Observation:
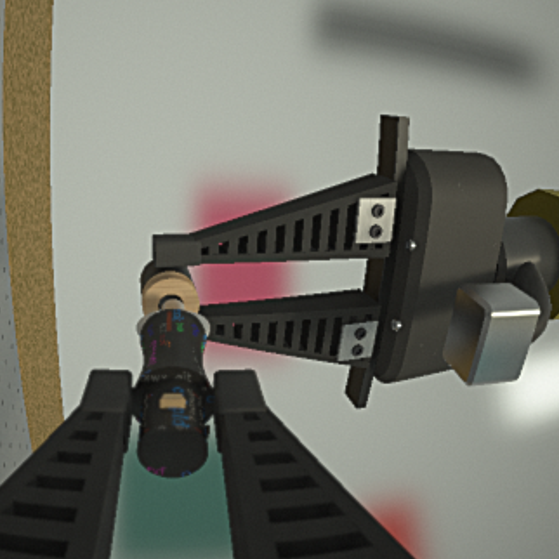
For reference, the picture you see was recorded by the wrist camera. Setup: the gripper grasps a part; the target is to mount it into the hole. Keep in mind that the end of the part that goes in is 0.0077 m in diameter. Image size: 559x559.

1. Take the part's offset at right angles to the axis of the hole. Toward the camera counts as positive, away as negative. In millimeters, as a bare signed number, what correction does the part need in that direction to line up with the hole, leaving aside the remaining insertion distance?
-1.7
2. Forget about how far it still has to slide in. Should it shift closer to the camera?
No
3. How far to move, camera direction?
1.7 mm away from the camera.
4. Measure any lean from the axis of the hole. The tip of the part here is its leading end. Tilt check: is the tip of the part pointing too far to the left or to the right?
right
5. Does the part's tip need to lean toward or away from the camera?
It needs to lean toward the camera.
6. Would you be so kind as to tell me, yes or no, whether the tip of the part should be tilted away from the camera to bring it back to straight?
No
